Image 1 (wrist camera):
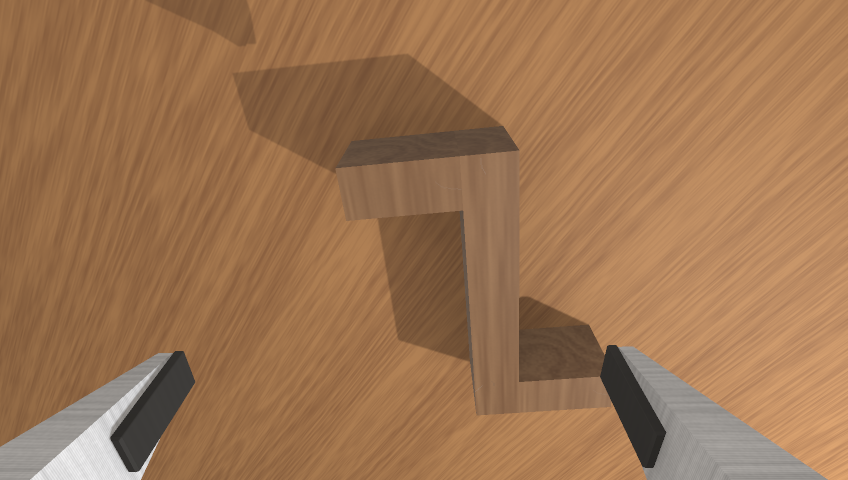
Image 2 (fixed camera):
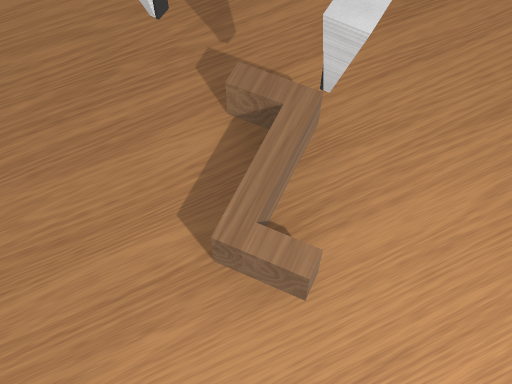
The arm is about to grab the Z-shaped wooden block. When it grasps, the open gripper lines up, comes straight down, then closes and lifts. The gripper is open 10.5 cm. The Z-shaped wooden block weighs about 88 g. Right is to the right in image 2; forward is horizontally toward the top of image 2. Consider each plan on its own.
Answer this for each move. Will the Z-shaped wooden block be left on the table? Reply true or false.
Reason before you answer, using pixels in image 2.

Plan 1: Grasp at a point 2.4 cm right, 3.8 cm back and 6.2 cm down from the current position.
Open fingertips: (208, 128) and (356, 197)
Their height above the table: 3.1 cm
Way in: clear.
The fingers overlap it by 0.4 cm from their tips.
Width at the pads: 2.0 cm
Once gripped, the pads press on it head-on.
Weight: about 88 g
Center of mass: (269, 174), 0.4 cm horizontally from the middle of where it's gripped
The pads can hold that.
Answer: false

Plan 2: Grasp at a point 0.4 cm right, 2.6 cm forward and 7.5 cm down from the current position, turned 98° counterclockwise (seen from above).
Open fingertips: (220, 152) and (274, 39)
Their height above the table: 1.8 cm
Way in: clear.
The fingers overlap it by 1.7 cm from their tips.
Width at the pads: 1.9 cm
Once gripped, the pads press on it head-on.
Weight: about 88 g
Center of mass: (269, 174), 6.6 cm horizontally from the middle of where it's gripped
The pads can hold that.
Answer: false

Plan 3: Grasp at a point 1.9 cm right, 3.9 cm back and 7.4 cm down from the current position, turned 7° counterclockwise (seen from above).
Open fingertips: (197, 146) and (349, 199)
Their height above the table: 1.9 cm
Way in: clear.
The fingers overlap it by 1.6 cm from their tips.
Width at the pads: 1.9 cm
Once gripped, the pads press on it head-on.
Weight: about 88 g
Center of mass: (269, 174), 0.1 cm horizontally from the middle of where it's gripped
The pads can hold that.
Answer: false

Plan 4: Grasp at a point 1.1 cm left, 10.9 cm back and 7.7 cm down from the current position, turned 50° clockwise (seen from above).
Open fingertips: (208, 200) and (238, 363)
Their height above the table: 1.6 cm
Way in: clear.
The fingers overlap it by 1.9 cm from their tips.
They only catch its edge, so the first finger pushes it aside.
Answer: true

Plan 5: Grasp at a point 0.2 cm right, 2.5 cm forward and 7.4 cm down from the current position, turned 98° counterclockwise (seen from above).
Open fingertips: (217, 153) and (273, 39)
Their height above the table: 1.8 cm
Way in: clear.
The fingers overlap it by 1.7 cm from their tips.
Width at the pads: 1.9 cm
Once gripped, the pads press on it head-on.
Weight: about 88 g
Center of mass: (269, 174), 6.7 cm horizontally from the middle of where it's gripped
The pads can hold that.
Answer: false
